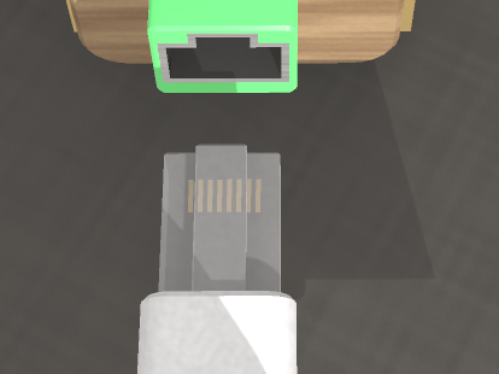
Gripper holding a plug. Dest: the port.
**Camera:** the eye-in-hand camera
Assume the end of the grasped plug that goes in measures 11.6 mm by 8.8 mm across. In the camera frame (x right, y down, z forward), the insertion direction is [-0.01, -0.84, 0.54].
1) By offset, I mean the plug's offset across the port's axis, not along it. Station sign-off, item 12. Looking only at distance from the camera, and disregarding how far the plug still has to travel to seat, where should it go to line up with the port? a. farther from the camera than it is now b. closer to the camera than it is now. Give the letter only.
a

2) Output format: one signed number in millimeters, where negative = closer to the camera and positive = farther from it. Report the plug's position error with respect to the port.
-3.0

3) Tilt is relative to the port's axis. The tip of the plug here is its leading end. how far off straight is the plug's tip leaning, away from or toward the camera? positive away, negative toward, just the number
-3°

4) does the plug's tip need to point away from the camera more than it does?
yes

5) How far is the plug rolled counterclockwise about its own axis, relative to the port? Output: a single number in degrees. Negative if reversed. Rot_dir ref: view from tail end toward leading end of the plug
0

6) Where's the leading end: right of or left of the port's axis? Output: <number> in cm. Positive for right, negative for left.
0.01
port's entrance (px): (224,63)
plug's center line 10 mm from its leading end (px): (221,259)
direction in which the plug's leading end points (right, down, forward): [-0.01, -0.87, 0.50]
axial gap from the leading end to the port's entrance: 1.31 cm
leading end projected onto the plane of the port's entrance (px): (226,50)
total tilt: 3°
